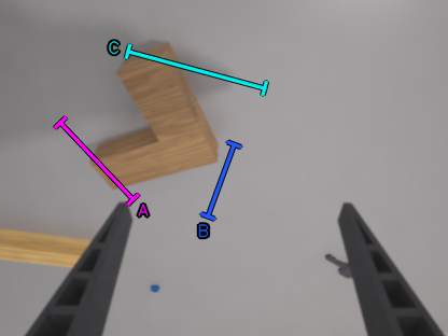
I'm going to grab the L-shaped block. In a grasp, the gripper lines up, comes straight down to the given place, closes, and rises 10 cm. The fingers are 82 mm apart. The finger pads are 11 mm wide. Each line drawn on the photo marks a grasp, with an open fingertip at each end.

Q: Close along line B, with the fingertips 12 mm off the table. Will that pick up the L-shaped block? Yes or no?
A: No
